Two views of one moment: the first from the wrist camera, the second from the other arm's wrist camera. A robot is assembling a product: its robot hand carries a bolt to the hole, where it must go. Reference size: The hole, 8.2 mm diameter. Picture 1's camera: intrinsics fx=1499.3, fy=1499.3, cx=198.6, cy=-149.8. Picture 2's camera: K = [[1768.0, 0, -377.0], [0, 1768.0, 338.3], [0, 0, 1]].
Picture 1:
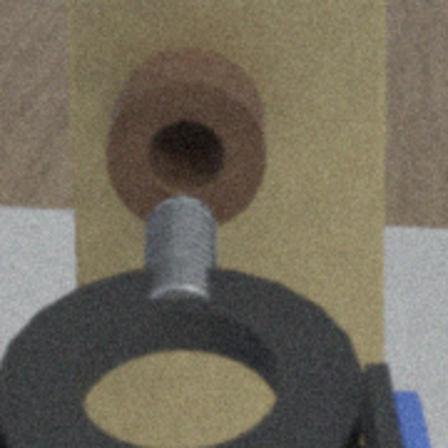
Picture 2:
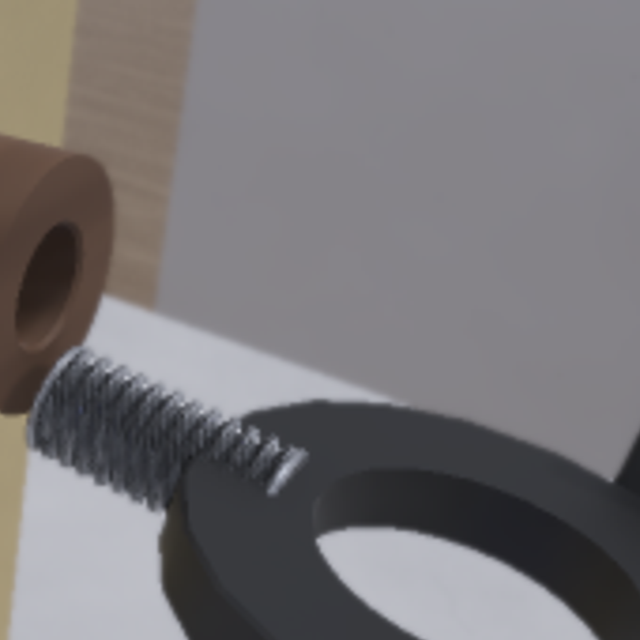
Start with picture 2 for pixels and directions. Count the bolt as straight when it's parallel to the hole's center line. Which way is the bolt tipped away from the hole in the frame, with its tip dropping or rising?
rising
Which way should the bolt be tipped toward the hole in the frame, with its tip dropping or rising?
dropping
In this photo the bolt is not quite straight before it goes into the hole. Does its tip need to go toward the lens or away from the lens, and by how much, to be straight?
Away from the lens, 6°
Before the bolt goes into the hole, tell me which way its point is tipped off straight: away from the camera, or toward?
Toward
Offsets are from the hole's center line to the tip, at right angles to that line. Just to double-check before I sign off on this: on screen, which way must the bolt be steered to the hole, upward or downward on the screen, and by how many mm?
Upward, 6.8 mm
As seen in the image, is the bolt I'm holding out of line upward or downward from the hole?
downward
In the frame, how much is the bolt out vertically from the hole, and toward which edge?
6.8 mm, toward the bottom edge
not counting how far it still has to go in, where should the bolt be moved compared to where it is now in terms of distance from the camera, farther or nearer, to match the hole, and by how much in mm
nearer, 3.0 mm
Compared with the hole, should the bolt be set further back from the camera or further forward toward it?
Further forward
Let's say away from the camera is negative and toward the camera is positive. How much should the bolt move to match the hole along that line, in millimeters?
+3.0 mm
